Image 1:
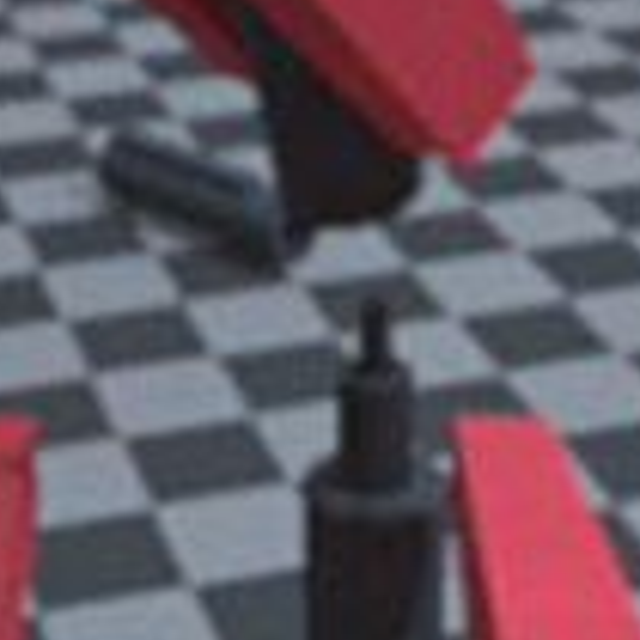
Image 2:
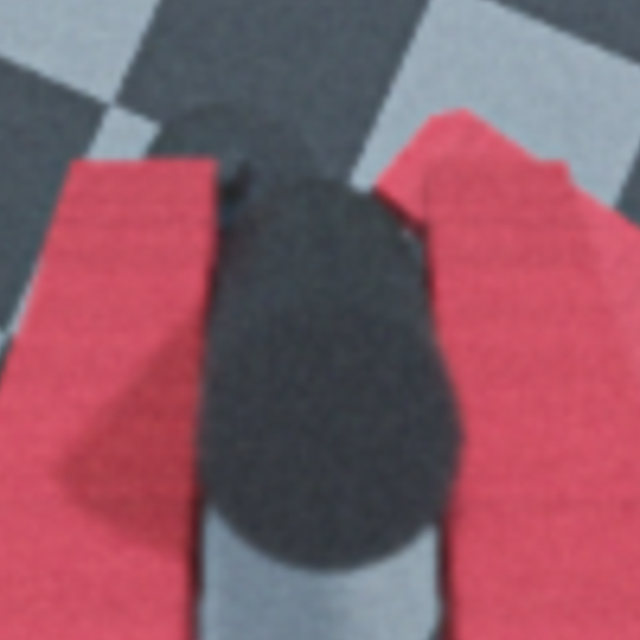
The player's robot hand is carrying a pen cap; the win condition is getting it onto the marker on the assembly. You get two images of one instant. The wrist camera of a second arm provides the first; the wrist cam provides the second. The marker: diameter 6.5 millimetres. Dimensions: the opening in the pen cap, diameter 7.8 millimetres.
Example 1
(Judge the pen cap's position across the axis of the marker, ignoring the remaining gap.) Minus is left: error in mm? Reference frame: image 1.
-2 mm
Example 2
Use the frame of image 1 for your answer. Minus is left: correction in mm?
2 mm
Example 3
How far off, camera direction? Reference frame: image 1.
9 mm too close to the camera.
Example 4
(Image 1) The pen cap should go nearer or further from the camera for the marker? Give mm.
Further, 9 mm.
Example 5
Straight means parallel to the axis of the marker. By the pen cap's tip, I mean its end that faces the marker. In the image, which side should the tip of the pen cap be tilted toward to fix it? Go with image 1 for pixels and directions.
Left
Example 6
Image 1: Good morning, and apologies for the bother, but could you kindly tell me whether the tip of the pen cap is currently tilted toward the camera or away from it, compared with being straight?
Away
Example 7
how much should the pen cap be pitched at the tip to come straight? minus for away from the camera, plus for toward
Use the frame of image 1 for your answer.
+9°
